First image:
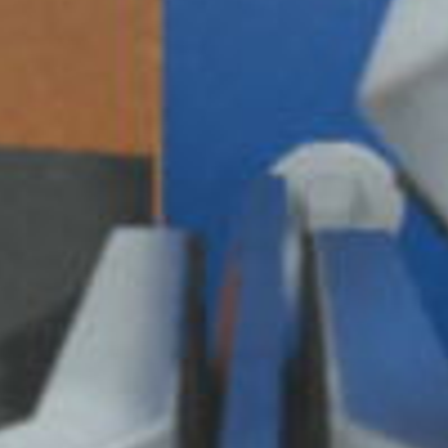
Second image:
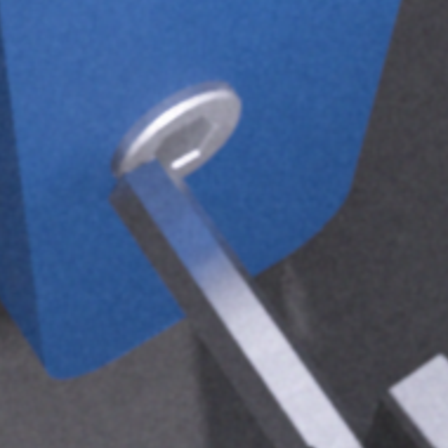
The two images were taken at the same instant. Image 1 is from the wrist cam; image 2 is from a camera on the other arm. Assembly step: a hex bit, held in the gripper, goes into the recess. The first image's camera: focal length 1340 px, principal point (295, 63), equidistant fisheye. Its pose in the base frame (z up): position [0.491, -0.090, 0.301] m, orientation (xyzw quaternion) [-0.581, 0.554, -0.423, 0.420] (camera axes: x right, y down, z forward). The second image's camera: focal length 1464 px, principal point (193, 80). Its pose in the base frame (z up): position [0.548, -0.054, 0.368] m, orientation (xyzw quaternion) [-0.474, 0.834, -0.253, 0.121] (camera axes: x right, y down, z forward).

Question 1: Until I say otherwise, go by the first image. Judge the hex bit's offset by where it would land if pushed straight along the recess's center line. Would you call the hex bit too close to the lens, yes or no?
Yes
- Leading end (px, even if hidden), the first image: (268, 203)
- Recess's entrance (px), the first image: (331, 212)
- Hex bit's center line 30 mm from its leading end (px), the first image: (257, 369)
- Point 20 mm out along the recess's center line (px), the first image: (341, 314)
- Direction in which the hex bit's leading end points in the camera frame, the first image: [0.01, -0.29, 0.96]
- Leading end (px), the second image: (137, 178)
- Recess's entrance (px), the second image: (182, 145)
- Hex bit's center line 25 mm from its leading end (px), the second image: (298, 409)
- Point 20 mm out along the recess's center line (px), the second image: (312, 317)
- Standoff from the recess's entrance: 1.3 mm
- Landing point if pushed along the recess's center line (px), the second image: (129, 167)
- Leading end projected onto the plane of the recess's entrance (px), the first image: (269, 198)
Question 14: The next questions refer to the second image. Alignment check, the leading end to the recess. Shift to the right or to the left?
Right
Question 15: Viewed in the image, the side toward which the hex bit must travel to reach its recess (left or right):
Right
